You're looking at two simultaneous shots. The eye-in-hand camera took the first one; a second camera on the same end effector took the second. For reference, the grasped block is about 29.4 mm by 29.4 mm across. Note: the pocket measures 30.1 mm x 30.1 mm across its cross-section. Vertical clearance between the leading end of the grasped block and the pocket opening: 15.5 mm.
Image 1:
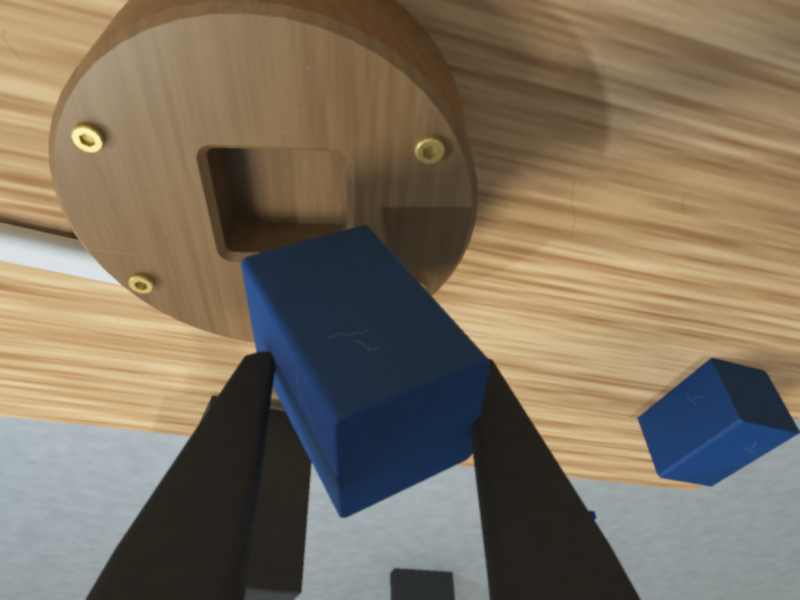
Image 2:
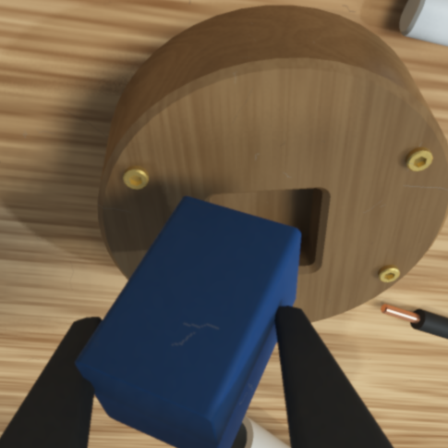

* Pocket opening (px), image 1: (281, 210)
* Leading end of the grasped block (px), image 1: (311, 292)
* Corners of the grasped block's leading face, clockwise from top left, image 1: (239, 257), (369, 222), (369, 320), (257, 358)
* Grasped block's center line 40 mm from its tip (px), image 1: (396, 417)
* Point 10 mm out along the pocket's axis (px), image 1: (276, 238)
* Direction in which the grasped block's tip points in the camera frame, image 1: [-0.49, -0.58, 0.65]
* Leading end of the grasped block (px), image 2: (241, 250)
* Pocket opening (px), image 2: (266, 236)
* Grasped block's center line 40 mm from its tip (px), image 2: (166, 391)
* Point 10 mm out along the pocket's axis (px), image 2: (269, 262)
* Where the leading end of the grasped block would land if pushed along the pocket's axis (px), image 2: (238, 208)
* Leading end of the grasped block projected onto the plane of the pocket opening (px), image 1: (316, 247)
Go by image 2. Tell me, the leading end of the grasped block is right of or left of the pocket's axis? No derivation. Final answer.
Left
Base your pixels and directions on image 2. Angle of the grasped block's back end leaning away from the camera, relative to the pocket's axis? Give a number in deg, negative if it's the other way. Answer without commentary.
+5
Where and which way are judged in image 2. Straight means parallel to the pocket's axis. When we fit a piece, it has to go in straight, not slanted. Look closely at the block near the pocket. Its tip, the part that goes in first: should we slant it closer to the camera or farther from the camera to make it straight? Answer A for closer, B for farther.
B
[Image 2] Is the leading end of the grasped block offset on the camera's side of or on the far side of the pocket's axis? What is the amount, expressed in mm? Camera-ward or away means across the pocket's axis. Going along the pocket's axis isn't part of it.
Camera's side, 12 mm
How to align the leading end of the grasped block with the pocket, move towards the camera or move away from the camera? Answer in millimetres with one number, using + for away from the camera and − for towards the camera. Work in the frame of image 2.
+12
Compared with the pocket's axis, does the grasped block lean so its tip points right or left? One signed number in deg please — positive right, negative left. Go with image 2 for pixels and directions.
+27
